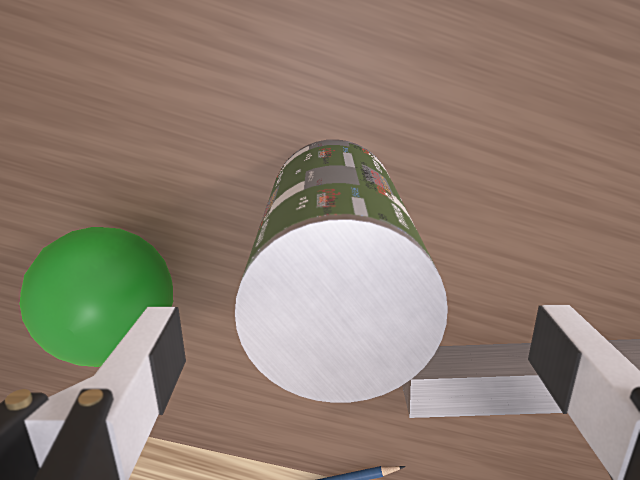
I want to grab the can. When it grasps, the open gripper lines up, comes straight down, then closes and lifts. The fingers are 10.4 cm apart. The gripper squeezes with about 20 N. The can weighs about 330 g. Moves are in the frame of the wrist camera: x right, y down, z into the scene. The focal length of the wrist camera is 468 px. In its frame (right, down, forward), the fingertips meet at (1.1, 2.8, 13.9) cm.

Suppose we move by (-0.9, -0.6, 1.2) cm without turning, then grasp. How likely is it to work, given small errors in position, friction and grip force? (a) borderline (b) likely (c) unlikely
b

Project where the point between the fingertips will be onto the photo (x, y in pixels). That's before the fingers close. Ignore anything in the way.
(325, 308)
